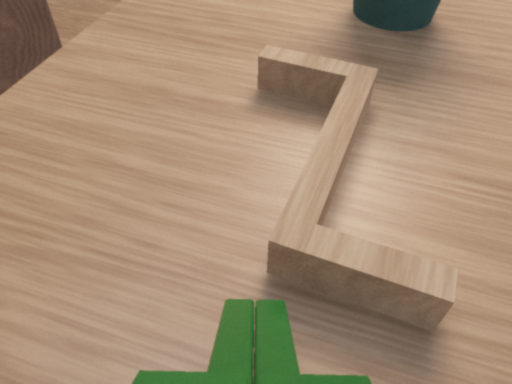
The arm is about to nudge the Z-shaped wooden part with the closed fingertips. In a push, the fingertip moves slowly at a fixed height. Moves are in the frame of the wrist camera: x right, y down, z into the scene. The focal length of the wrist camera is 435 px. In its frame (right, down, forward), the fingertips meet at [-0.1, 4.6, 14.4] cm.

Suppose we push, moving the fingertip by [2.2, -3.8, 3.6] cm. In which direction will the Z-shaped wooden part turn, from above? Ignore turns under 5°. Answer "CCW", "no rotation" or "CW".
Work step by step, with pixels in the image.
The push goes from [254, 330] to [307, 210].
In the image, it goes mostly up.
The center of mass is at [331, 154]. Projected to the push's height, it's at [332, 149].
The push's line passes through the center of mass.
Pushing up, through the center of mass, slides it with almost no turn.
Answer: no rotation

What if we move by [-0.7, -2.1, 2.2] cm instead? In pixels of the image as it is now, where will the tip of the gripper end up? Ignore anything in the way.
[236, 256]
